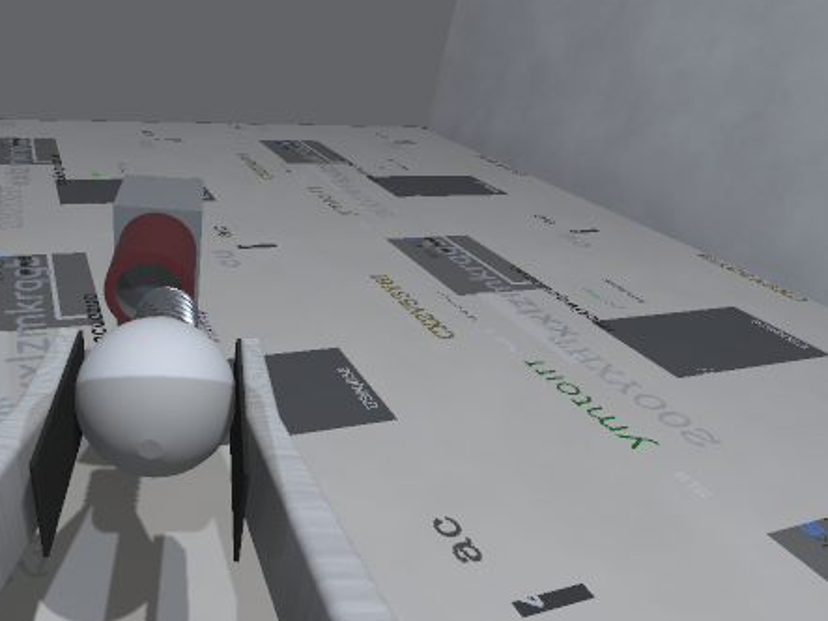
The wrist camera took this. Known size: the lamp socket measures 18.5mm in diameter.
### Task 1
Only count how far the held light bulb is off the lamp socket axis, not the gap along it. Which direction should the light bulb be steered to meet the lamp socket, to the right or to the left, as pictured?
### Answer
It should be steered to the left.
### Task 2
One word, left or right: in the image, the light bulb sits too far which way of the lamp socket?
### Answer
right
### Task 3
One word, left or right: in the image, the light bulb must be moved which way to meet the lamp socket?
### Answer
left
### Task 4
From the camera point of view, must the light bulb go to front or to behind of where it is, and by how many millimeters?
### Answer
To front, 1.5 mm
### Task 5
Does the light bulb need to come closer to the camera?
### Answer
Yes.
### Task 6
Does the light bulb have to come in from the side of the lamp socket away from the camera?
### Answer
Yes
